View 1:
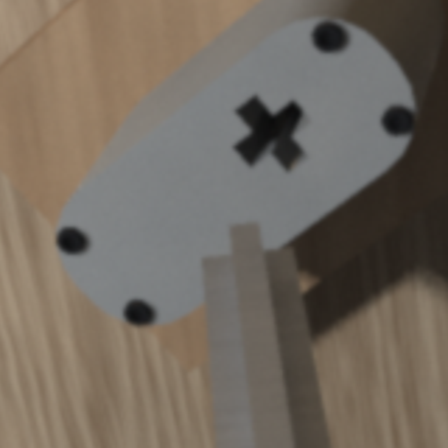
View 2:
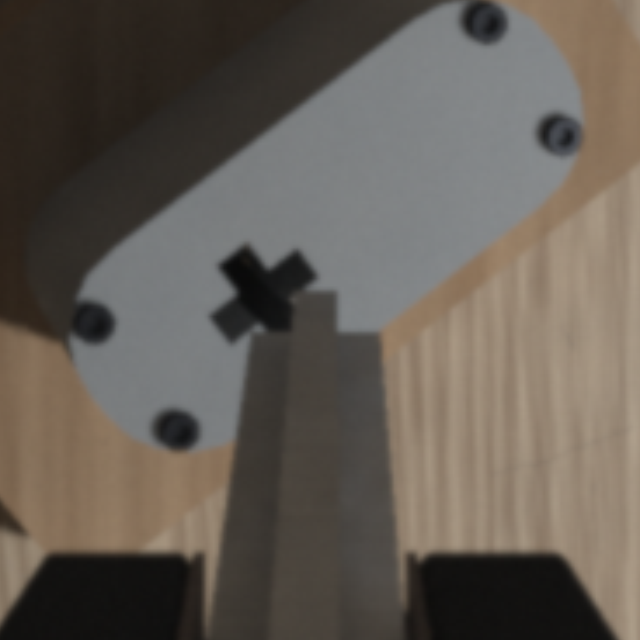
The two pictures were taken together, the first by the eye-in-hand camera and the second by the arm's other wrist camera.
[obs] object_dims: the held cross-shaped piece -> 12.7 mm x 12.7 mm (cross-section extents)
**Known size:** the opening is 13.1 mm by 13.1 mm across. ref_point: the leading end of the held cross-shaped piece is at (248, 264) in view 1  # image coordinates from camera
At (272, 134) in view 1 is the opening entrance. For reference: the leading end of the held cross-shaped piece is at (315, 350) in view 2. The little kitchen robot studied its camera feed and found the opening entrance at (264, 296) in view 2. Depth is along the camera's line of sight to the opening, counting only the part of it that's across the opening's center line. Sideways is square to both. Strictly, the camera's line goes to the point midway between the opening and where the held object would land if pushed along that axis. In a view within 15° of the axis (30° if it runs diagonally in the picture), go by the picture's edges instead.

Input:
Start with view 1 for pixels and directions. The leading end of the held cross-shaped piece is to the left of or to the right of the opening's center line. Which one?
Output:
right
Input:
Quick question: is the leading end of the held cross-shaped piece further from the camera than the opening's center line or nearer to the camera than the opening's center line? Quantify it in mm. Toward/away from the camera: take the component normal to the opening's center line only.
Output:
further, 1.3 mm
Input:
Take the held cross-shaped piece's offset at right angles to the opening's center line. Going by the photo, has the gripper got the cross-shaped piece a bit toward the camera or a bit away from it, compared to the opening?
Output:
A bit away from the camera, 1.3 mm.
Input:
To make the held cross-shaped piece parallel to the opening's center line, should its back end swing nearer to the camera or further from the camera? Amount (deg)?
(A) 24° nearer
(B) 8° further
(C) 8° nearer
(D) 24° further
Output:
B
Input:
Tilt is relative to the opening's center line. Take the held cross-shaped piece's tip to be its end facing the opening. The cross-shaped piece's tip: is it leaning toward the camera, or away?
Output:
away
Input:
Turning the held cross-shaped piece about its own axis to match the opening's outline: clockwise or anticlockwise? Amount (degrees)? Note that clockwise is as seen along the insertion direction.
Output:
anticlockwise, 36°
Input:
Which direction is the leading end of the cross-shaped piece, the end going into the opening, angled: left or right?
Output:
left
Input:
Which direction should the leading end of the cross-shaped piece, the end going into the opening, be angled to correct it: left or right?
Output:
right
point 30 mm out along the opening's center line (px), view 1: (232, 213)
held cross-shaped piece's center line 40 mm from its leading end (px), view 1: (266, 401)
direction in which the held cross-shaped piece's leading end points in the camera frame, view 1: [-0.05, -0.50, 0.86]
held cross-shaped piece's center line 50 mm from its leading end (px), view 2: (310, 531)
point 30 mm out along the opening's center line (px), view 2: (330, 361)
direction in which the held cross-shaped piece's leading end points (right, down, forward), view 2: [0.01, -0.25, 0.97]
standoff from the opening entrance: 38.8 mm
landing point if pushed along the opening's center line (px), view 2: (231, 267)
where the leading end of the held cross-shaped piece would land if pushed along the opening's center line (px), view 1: (297, 155)
